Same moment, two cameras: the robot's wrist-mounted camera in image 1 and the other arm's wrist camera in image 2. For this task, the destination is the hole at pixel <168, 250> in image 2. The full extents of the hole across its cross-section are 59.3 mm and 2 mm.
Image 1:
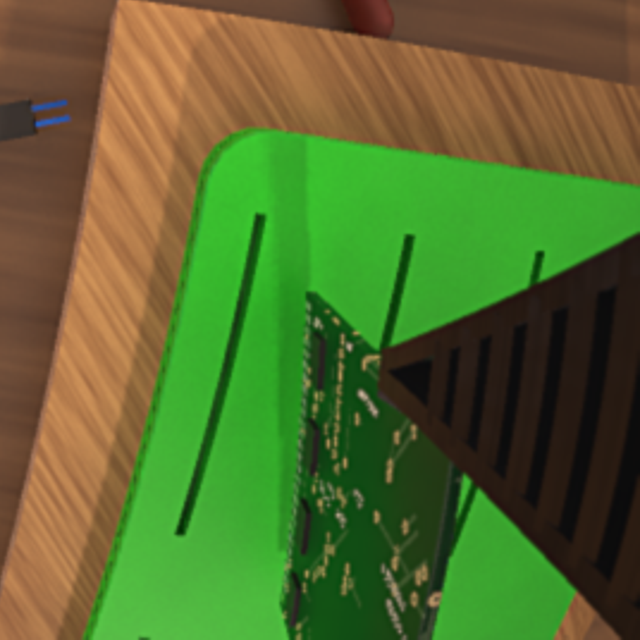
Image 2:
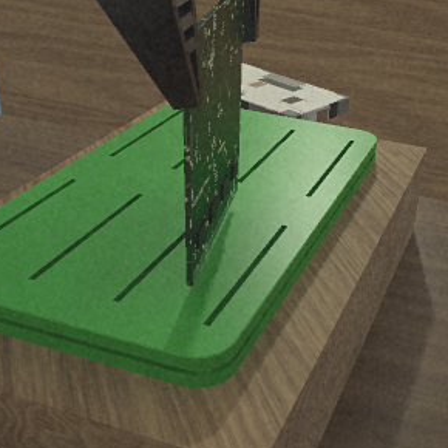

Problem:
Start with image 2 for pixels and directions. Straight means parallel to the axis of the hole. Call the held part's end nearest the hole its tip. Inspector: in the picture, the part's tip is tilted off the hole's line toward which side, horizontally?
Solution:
Left
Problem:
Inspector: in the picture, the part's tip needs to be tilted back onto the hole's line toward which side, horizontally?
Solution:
Right
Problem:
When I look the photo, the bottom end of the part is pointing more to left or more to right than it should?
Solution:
left
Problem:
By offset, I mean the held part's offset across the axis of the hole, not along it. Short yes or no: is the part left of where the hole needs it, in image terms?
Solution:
No
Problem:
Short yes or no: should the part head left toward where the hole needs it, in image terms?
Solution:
Yes
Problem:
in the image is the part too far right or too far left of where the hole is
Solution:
too far right
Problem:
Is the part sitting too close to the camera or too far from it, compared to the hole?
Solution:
Too far
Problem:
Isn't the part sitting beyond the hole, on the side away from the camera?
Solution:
Yes
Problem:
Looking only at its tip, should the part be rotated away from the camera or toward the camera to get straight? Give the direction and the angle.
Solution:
Toward the camera, 3°
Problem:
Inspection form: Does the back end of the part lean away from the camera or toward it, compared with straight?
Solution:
The back end leans 3° toward the camera.
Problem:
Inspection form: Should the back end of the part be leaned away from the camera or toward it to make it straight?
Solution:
The back end should be leaned 3° away from the camera.
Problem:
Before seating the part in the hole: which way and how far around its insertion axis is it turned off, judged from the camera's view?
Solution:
counterclockwise 12°
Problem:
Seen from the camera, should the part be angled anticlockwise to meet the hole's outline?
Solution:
No
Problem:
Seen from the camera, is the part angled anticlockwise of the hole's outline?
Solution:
Yes
